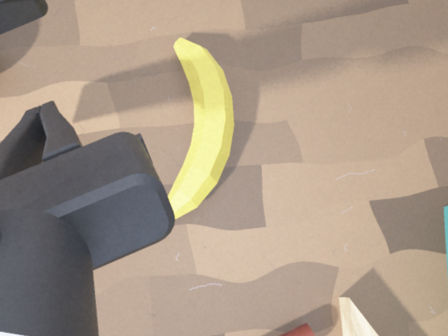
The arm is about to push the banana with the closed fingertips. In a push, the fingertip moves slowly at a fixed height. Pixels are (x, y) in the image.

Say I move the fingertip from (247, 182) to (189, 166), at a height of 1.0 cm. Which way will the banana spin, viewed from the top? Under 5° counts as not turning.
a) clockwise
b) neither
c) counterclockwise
a
